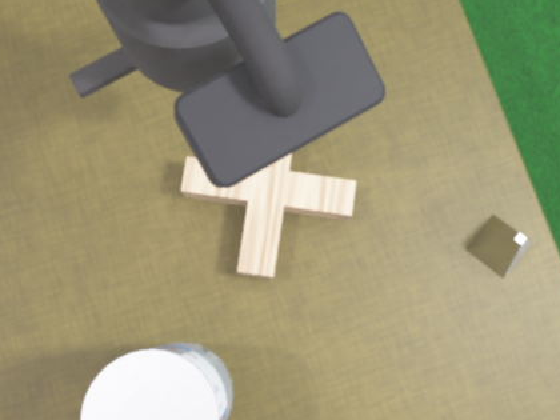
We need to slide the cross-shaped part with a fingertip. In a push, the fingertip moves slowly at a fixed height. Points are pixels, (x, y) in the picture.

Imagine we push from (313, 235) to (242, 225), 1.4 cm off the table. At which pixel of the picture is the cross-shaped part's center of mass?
(268, 189)

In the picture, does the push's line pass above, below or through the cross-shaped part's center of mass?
Below it

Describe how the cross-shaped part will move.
It slides, and turns clockwise by about 30° (seen from above).
